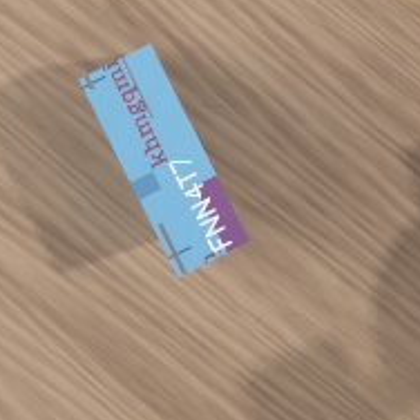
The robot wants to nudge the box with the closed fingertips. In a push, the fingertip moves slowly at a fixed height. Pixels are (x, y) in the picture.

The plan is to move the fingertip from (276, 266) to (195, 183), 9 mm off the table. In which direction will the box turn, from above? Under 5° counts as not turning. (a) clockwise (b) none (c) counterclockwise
b
